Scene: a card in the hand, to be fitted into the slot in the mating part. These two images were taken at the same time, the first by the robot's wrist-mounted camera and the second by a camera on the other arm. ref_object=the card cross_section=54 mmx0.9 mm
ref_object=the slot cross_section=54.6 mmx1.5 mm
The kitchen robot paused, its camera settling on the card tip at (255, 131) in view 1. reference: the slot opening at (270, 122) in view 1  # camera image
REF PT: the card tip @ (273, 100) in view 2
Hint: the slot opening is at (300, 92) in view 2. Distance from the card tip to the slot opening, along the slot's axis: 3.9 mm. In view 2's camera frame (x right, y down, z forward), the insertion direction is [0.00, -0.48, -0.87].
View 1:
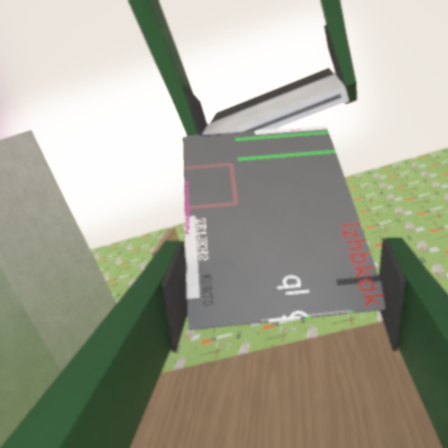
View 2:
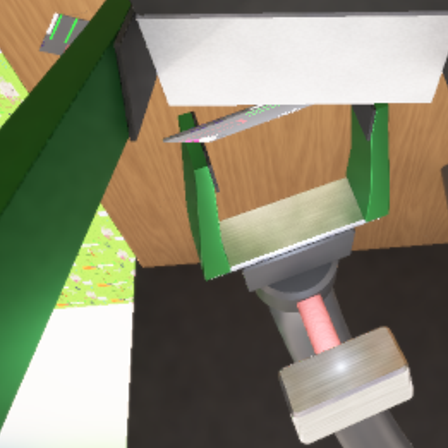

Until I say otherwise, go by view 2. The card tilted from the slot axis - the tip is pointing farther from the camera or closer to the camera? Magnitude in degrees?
closer, 23°
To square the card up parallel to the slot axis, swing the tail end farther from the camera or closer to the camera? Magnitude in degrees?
closer, 23°
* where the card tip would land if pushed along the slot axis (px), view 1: (255, 129)
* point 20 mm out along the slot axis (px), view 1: (269, 134)
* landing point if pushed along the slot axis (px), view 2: (272, 92)
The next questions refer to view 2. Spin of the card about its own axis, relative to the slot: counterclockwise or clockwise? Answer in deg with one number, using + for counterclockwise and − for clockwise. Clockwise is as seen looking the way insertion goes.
-19
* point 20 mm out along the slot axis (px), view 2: (300, 129)
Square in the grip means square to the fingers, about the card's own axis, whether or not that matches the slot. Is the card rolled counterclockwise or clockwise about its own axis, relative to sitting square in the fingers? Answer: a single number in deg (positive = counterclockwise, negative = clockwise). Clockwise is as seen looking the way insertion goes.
-2
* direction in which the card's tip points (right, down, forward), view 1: [-0.12, -0.78, 0.61]
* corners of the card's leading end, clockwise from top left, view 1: (185, 135), (323, 125), (323, 127), (185, 137)
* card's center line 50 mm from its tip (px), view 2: (280, 109)
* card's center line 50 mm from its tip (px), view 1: (272, 225)
